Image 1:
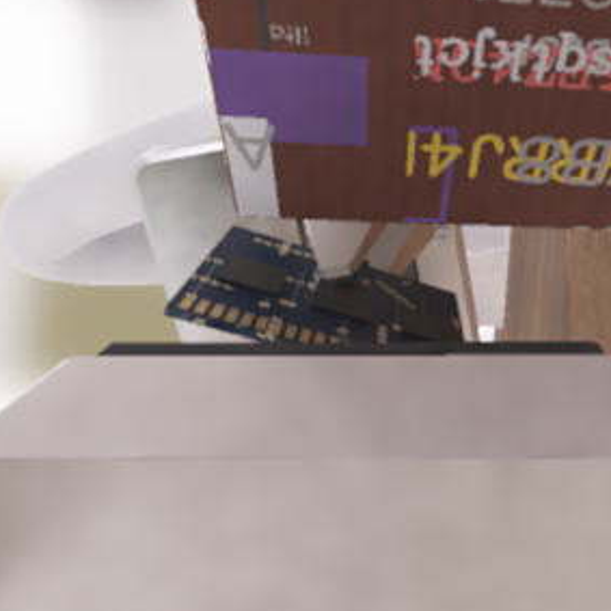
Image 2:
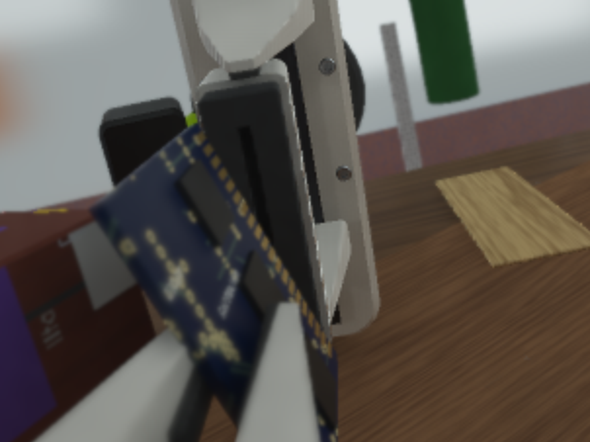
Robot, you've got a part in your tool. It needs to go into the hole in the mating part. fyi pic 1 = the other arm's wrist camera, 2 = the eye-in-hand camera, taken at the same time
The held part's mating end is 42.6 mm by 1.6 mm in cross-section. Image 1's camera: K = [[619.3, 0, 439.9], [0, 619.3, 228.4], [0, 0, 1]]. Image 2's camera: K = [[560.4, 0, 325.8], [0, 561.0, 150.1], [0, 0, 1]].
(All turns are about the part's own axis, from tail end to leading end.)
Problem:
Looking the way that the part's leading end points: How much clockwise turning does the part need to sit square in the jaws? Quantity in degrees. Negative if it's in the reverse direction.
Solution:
29

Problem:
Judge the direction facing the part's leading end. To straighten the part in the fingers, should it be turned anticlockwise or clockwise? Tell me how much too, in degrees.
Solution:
anticlockwise, 29 degrees

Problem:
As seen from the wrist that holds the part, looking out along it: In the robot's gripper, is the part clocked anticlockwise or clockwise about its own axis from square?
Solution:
anticlockwise
